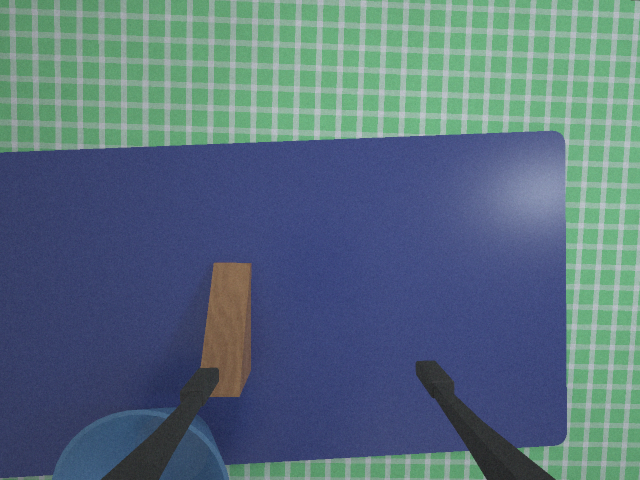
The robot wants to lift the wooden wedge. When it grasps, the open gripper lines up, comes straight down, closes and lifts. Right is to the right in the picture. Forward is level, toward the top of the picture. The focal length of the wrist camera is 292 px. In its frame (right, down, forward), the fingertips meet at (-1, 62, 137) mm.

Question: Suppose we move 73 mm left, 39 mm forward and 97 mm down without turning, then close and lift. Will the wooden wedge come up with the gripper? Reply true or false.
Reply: false

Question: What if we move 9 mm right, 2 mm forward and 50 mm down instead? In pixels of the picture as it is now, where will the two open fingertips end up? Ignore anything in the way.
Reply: (258, 331) and (401, 327)

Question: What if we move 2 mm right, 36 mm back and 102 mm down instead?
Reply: (262, 355) and (374, 351)

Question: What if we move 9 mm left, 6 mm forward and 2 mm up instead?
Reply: (199, 363) and (398, 357)

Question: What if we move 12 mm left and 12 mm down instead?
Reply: (202, 362) and (382, 356)
